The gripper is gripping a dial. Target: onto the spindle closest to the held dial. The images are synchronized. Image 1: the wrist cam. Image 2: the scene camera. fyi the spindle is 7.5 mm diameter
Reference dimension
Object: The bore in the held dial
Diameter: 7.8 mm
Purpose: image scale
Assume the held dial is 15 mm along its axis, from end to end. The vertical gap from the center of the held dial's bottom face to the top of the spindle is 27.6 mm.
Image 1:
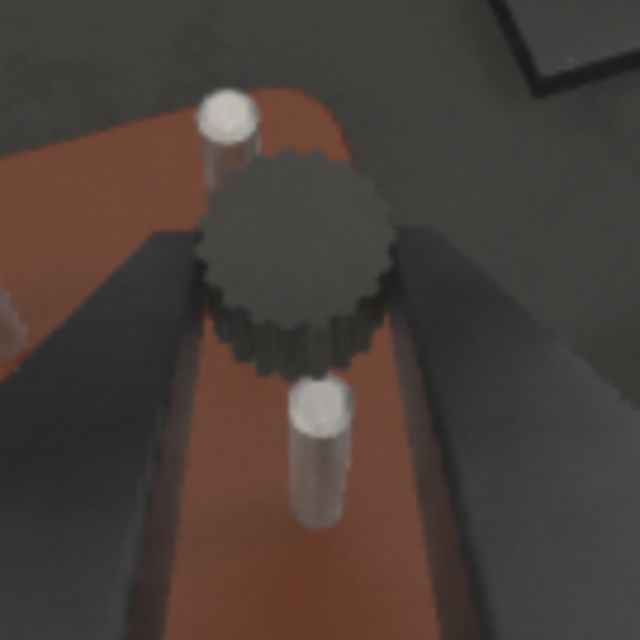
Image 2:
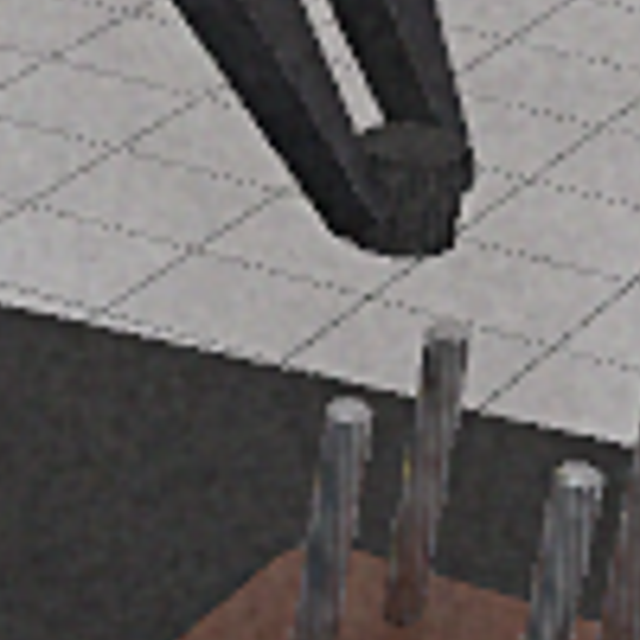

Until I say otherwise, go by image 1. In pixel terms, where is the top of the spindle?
(321, 402)

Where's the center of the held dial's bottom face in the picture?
(296, 297)

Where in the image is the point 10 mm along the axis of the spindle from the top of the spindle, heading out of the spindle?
(322, 375)

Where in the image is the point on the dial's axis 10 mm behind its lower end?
(296, 258)

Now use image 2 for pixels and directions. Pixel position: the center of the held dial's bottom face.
(398, 238)

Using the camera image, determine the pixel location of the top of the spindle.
(350, 405)

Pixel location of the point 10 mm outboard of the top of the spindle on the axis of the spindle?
(359, 345)

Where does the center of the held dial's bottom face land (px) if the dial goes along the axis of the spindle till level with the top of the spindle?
(371, 406)

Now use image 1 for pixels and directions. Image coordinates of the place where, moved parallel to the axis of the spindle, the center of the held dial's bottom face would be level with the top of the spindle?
(298, 383)

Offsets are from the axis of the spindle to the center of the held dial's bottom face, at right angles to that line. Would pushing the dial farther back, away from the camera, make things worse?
Yes

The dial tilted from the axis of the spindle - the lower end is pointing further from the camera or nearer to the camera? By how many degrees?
0°

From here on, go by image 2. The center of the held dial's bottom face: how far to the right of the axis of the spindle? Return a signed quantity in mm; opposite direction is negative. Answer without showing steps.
3.4

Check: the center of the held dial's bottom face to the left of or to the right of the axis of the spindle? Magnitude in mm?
3.4 mm right
